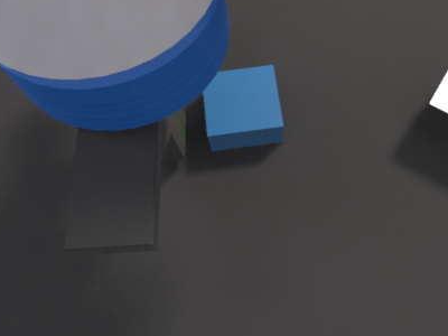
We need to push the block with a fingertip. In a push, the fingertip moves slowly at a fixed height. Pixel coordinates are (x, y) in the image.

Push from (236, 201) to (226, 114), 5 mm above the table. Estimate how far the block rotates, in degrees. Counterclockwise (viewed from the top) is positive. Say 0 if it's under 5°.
-22
